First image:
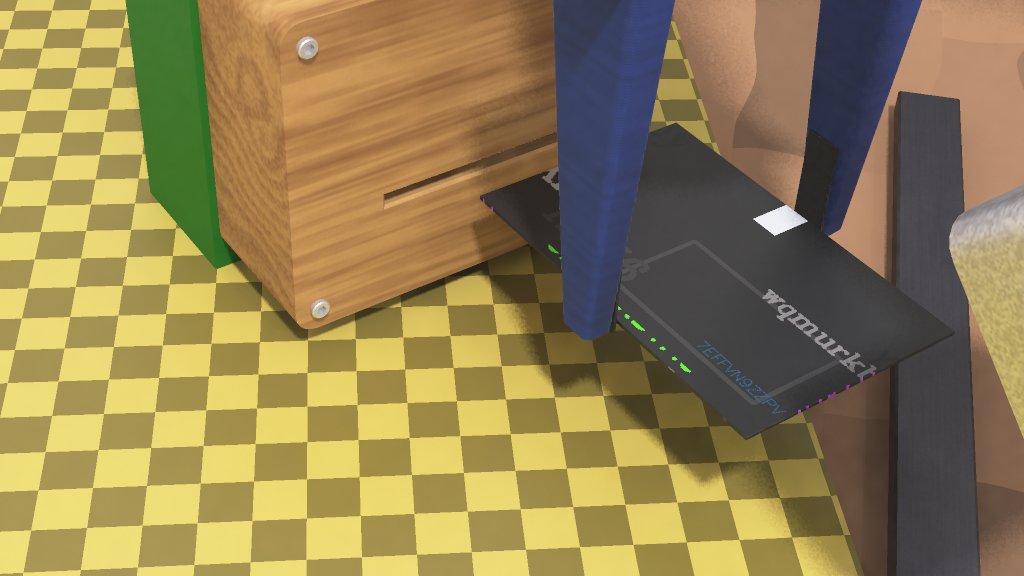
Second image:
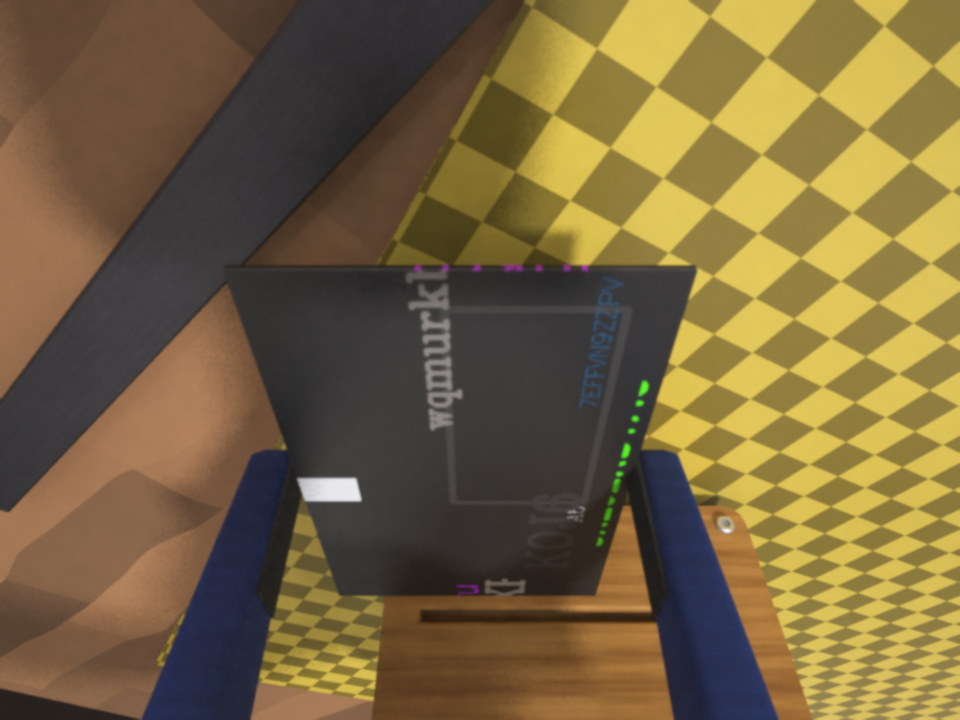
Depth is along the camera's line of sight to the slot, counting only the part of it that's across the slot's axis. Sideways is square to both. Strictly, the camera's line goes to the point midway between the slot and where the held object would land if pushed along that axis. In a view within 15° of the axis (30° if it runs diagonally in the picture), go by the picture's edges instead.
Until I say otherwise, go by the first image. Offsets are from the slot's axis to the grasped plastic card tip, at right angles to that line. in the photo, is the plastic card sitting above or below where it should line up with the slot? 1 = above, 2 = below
1
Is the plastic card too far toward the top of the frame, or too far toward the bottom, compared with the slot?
Too far toward the top
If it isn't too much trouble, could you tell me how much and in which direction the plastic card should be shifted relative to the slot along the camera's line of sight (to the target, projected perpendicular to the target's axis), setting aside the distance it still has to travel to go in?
12.3 mm toward the camera
